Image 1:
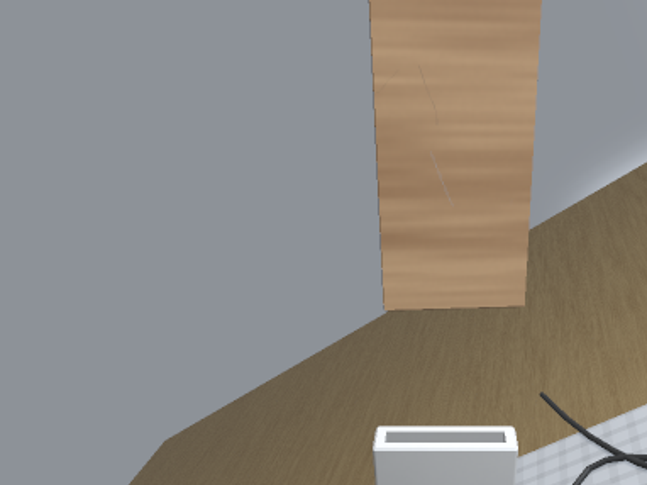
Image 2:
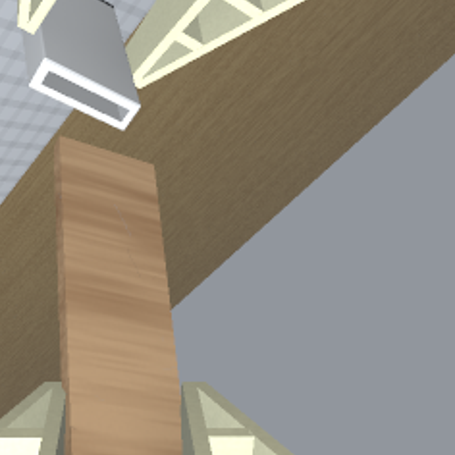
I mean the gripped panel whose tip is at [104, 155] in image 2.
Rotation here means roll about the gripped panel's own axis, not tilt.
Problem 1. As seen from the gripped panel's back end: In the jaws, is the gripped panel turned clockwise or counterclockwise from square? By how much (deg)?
27° clockwise
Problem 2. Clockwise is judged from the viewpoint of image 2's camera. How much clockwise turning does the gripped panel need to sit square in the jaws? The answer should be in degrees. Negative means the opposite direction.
-27
